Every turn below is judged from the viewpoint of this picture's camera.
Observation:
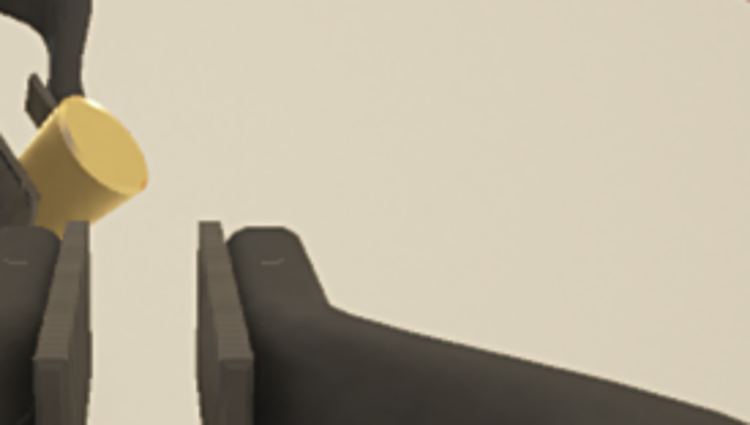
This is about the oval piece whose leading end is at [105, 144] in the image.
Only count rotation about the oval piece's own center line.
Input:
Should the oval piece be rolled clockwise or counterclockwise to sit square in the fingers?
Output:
clockwise

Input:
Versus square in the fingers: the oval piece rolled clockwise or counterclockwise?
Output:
counterclockwise

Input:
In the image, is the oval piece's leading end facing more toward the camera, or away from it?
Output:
toward
